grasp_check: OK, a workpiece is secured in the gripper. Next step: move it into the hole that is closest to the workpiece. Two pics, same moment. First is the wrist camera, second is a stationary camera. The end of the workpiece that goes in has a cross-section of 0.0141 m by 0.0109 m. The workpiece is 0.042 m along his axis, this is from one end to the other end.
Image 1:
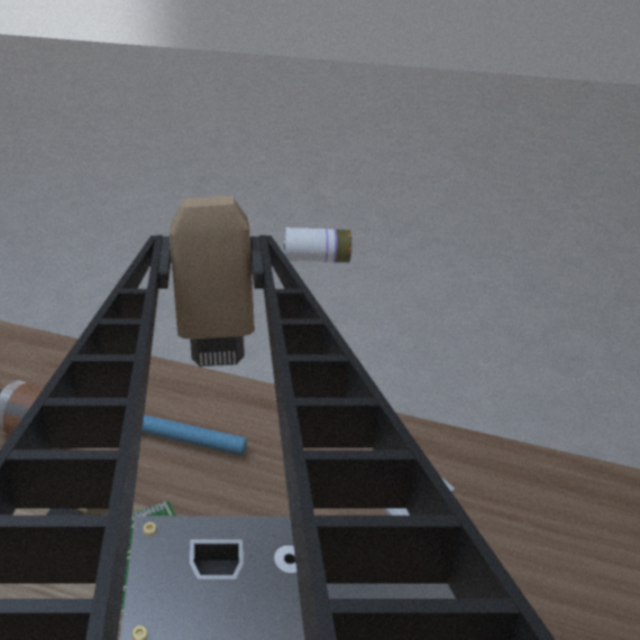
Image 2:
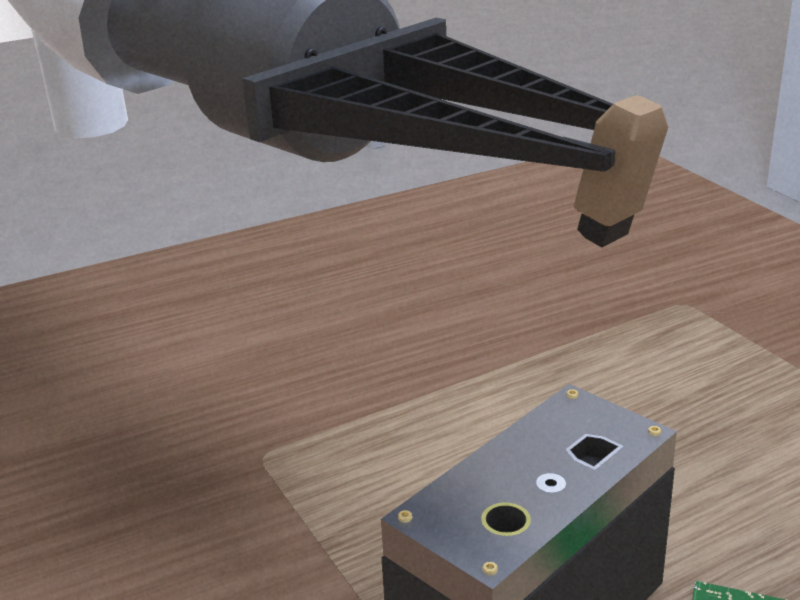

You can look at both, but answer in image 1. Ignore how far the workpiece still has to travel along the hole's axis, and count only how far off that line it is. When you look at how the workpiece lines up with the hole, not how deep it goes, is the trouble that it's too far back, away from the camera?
No
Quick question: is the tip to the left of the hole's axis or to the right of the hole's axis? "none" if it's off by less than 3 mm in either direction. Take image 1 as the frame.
none
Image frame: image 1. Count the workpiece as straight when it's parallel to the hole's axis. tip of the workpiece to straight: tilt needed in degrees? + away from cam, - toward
+11°
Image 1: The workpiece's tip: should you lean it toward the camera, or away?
away
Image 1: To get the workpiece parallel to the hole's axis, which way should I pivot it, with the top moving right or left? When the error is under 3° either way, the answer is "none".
right
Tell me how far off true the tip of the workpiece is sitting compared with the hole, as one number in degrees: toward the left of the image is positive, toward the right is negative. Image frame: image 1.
-4°
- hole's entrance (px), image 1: (216, 558)
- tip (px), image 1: (218, 356)
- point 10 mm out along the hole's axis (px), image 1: (216, 537)
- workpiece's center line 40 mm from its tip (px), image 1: (208, 210)
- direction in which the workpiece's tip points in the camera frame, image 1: [0.06, 0.97, 0.25]
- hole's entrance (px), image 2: (592, 449)
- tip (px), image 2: (600, 233)
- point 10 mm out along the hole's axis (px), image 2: (593, 425)
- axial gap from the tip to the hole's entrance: 8.1 cm
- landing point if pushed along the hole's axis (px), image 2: (588, 448)
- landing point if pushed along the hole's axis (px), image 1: (216, 563)
